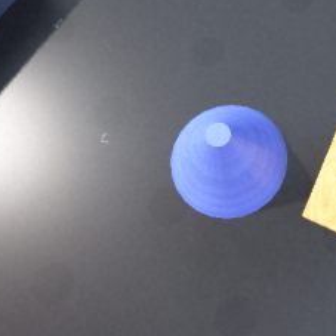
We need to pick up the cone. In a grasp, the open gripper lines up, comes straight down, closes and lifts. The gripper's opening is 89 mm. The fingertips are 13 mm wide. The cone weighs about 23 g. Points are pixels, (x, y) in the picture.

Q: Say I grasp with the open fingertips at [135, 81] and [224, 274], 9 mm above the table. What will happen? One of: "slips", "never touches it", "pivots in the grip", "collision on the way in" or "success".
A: slips
